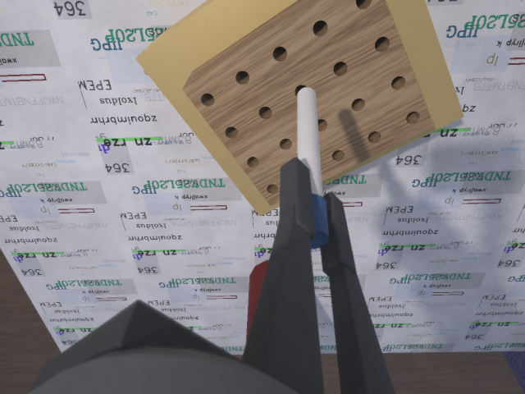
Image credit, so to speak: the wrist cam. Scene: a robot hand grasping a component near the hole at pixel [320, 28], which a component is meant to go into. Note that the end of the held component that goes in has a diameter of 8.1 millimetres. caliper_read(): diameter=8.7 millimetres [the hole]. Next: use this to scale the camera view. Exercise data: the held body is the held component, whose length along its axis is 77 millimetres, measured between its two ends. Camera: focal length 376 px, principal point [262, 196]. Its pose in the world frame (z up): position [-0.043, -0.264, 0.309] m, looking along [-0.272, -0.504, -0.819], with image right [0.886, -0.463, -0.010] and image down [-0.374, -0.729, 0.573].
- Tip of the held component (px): [306, 94]
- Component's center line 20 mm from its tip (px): [307, 122]
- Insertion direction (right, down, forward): [0.01, -0.57, 0.82]

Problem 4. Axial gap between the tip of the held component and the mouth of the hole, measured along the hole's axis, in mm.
Unclear from nearly end-on: about 68 to 94 mm. A side view would settle it.
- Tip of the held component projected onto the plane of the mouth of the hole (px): [295, 50]
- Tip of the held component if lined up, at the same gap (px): [341, 66]
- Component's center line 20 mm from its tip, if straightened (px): [310, 112]

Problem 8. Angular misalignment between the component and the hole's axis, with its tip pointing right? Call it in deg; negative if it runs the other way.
3

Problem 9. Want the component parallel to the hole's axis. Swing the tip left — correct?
Yes

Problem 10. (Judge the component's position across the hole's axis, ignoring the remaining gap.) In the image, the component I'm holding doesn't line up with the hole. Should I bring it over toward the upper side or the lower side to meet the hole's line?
upper

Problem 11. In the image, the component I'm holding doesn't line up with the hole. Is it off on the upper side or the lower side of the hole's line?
lower

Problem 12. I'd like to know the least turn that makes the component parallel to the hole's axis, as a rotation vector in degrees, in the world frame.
[-10, 8, 0]

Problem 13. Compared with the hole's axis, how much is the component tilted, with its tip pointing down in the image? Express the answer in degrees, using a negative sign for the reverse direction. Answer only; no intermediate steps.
-13

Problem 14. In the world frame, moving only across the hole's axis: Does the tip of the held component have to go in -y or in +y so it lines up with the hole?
+y

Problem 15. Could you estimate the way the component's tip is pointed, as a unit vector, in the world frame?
[0.14, 0.17, -0.97]

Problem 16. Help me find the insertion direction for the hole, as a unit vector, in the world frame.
[0.00, 0.00, -1.00]

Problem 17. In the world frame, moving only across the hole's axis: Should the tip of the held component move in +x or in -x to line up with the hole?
+x
